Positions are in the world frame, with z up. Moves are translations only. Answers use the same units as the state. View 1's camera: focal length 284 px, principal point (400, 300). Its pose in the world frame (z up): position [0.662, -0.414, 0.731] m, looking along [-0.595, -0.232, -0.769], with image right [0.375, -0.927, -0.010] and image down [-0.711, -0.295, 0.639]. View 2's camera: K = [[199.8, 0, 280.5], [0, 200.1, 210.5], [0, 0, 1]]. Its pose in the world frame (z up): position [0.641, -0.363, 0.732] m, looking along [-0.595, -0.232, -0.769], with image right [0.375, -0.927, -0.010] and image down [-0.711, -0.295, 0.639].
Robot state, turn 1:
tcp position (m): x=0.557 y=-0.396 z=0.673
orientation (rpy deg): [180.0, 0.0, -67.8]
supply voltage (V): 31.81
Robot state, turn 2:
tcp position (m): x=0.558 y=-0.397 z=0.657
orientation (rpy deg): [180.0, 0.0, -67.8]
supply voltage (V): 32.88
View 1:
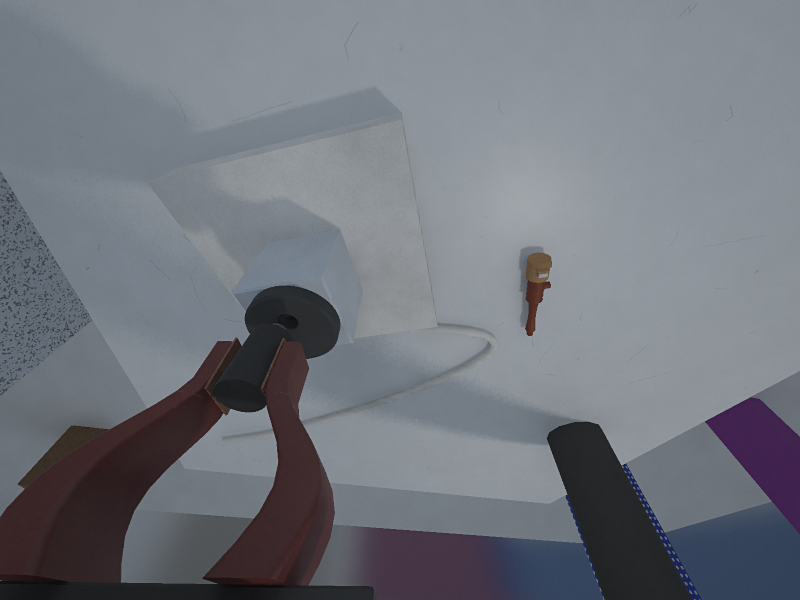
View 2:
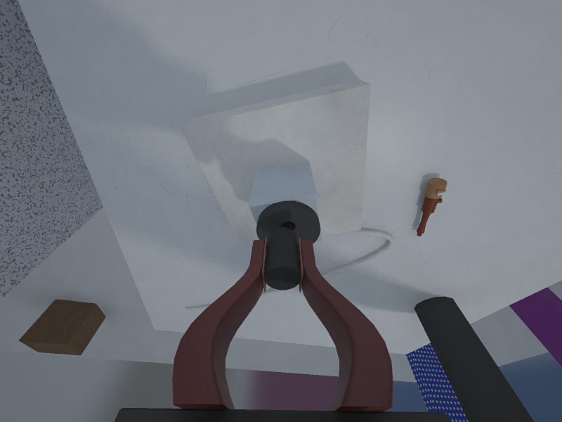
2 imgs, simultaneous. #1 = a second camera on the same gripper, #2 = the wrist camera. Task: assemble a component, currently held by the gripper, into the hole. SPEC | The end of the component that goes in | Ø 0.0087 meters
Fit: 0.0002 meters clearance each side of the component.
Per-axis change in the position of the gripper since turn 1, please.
x=0.001 y=-0.001 z=-0.016
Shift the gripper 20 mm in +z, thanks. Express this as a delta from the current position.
x=0.000 y=0.000 z=0.020
